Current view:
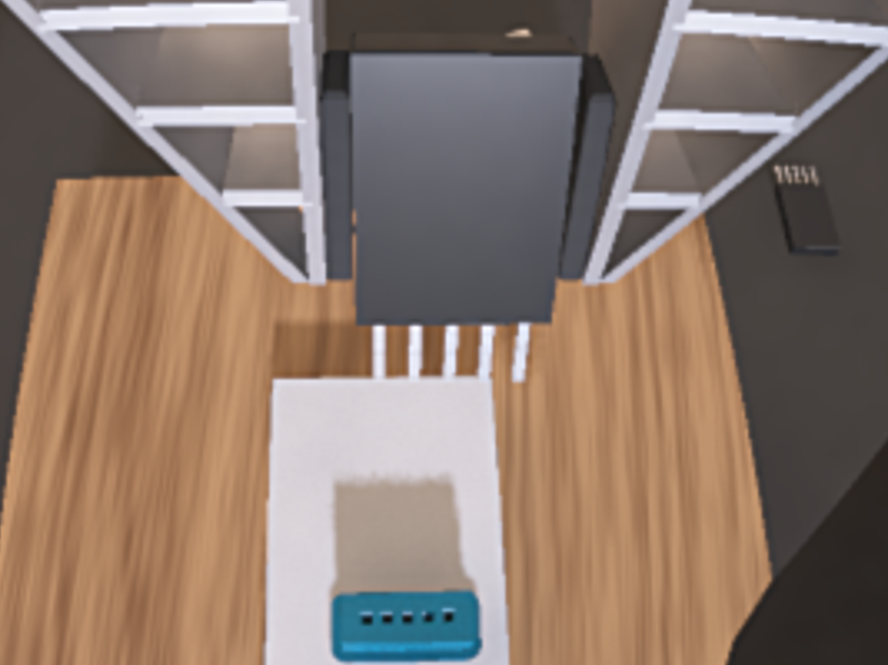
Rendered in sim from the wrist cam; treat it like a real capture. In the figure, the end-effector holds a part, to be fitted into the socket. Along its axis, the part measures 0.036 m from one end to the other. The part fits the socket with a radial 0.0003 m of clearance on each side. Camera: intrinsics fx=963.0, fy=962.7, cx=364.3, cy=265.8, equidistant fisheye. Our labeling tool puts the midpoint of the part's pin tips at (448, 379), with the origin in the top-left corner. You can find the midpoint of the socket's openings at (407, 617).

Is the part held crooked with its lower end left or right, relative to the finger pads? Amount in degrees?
right, 0.5°
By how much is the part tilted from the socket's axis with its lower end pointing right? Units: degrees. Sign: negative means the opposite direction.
+0.3
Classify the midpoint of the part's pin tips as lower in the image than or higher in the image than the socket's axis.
higher
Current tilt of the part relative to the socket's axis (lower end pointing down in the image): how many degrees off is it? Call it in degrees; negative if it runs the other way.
+25.0
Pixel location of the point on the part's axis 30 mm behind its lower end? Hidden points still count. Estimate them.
(462, 104)
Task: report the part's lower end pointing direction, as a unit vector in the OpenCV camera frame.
[0.01, 0.83, 0.56]
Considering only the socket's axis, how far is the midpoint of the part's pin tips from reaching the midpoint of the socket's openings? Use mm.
Can't tell exactly from nearly end-on: about 68 to 85 mm. A side view would settle it.
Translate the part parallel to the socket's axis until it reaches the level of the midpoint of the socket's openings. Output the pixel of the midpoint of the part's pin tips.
(414, 559)
